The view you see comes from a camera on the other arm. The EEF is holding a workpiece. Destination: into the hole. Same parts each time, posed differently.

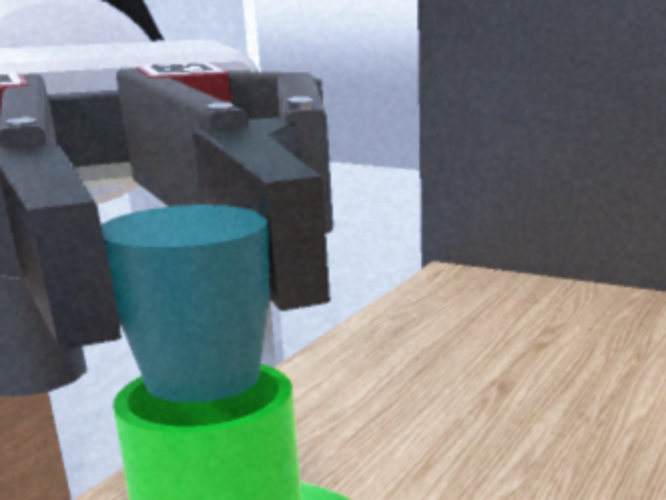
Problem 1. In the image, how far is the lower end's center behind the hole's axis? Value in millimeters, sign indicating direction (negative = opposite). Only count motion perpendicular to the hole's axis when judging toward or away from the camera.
0.0
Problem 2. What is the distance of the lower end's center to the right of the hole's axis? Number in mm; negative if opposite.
0.1

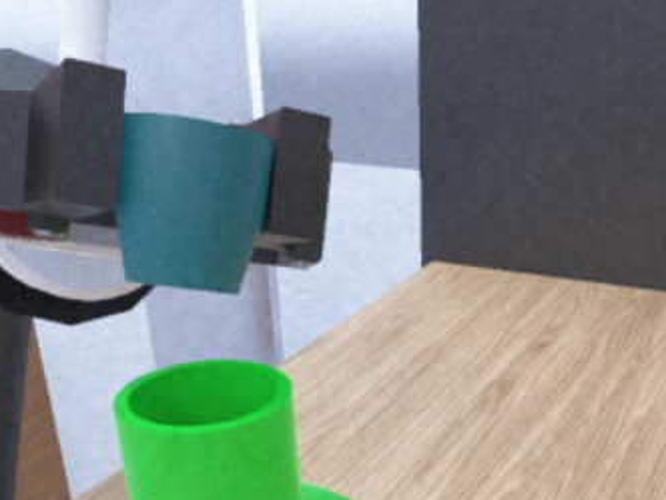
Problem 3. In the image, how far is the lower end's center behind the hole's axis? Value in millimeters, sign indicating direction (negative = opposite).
8.5
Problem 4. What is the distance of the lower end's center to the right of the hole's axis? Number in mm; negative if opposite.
-1.2

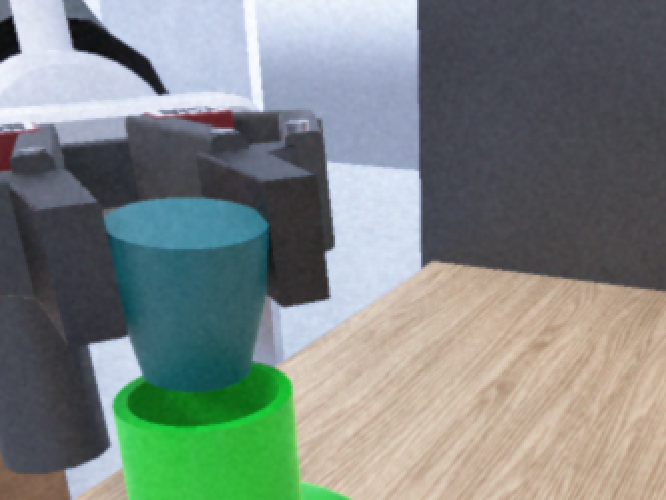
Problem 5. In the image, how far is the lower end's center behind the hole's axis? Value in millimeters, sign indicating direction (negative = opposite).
6.8
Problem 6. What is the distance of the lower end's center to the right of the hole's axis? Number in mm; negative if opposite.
-0.7

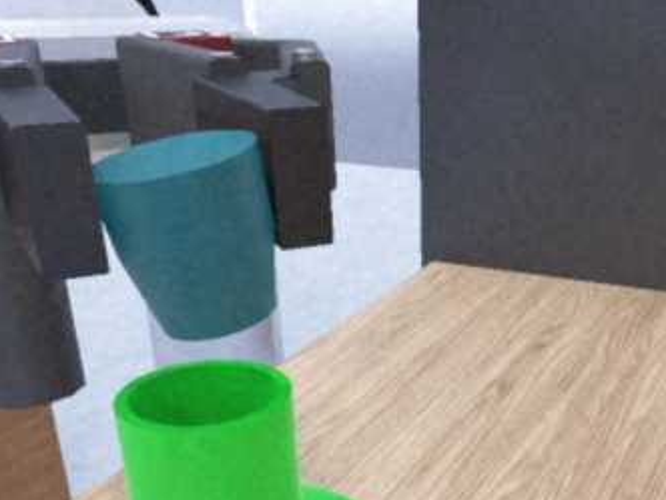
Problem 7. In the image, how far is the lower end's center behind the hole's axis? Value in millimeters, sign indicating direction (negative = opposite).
-1.4
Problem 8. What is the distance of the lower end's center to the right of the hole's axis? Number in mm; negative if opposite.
3.7

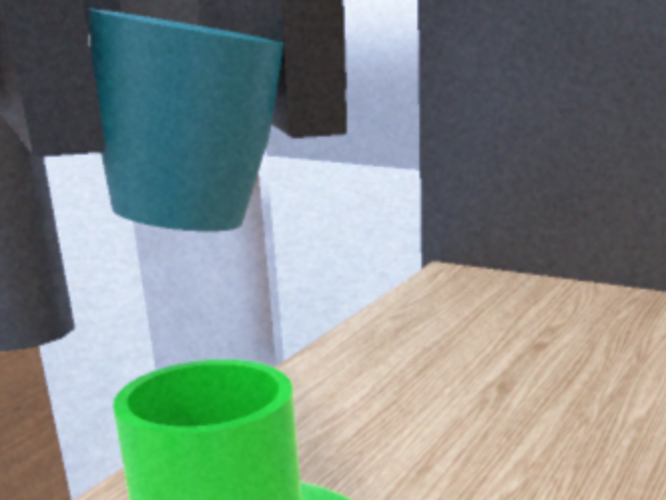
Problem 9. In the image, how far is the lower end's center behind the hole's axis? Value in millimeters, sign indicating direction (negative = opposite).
-6.1
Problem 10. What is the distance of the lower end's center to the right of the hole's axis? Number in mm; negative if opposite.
-0.4

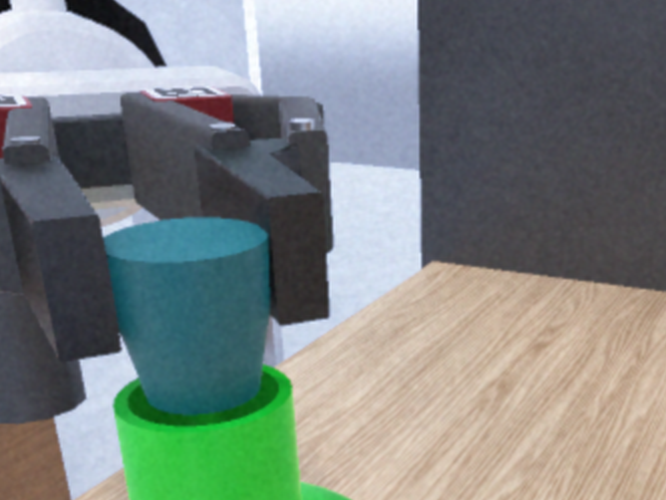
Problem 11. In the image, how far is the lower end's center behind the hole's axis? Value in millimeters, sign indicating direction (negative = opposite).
0.0
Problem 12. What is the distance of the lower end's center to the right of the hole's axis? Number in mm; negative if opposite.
0.0

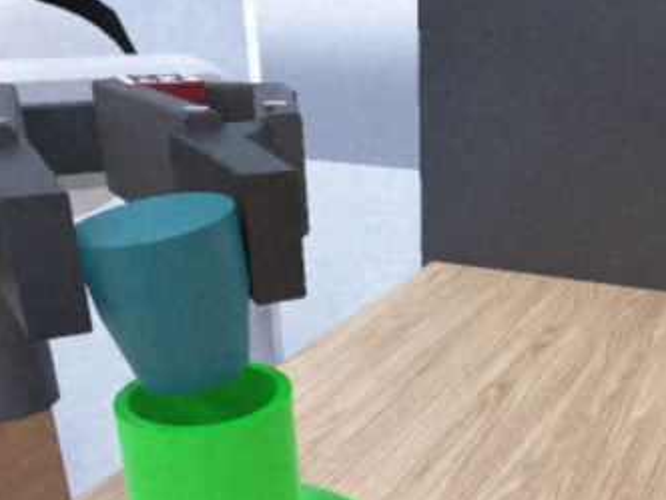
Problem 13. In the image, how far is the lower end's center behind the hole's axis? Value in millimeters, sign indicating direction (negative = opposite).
1.9
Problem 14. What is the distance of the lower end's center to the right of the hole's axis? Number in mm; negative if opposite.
-0.9
